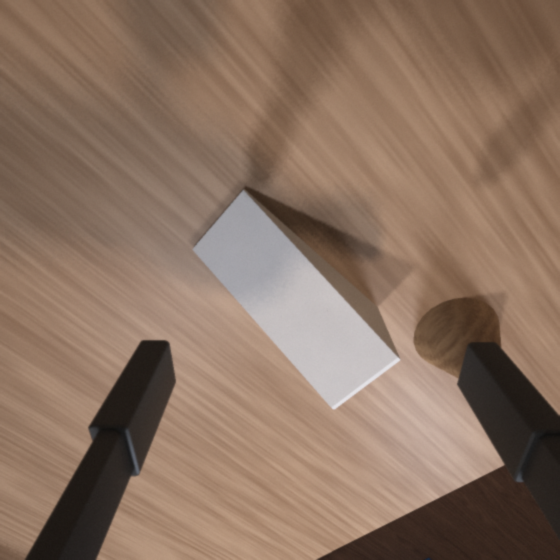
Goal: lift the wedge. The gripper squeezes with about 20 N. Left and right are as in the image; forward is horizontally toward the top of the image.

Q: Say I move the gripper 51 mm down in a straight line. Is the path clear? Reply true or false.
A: true
